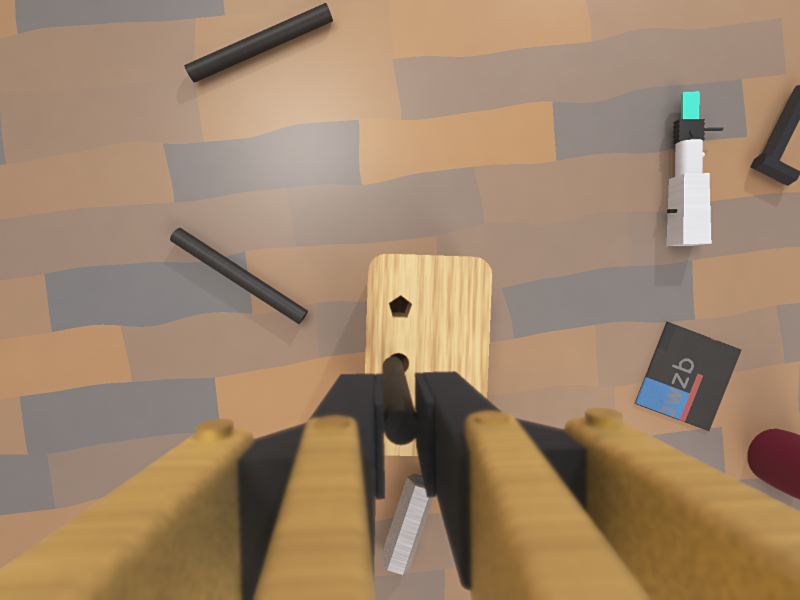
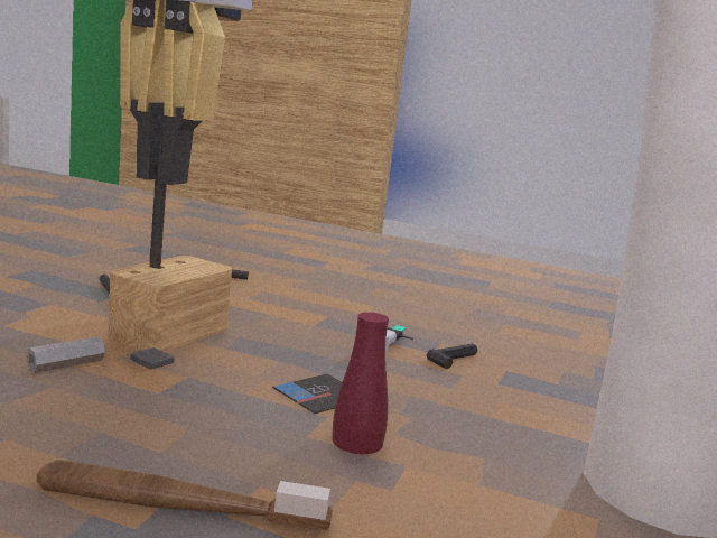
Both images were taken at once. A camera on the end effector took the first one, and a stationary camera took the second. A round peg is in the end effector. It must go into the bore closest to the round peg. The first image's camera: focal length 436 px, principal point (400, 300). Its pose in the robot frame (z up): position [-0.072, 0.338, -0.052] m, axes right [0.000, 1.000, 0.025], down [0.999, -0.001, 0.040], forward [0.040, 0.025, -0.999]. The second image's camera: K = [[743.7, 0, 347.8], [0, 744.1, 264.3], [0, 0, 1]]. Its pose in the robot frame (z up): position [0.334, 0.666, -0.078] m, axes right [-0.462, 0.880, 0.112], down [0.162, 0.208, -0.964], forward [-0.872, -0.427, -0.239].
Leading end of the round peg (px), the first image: (392, 366)
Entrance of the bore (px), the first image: (398, 363)
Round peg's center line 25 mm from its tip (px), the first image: (394, 381)
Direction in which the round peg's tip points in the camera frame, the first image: [-0.04, -0.04, 1.00]
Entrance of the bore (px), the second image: (158, 267)
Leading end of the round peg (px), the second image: (155, 266)
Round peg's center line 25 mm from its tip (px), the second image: (157, 230)
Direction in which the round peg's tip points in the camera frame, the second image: [-0.13, 0.96, 0.25]
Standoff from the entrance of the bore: 0.2 mm
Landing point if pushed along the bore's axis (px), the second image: (155, 266)
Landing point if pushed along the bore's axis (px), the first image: (392, 366)
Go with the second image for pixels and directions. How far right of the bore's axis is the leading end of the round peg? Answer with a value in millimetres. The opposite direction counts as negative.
-2.3
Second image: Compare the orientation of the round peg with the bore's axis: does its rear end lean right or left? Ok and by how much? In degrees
1° right
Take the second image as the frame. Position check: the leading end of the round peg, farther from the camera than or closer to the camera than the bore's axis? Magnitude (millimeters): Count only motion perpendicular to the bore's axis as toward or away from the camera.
0.7 mm farther
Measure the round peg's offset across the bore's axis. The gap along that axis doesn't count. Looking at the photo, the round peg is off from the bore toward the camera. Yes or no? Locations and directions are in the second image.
No
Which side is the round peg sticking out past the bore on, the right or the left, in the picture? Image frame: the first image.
left
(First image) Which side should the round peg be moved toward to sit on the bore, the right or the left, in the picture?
right
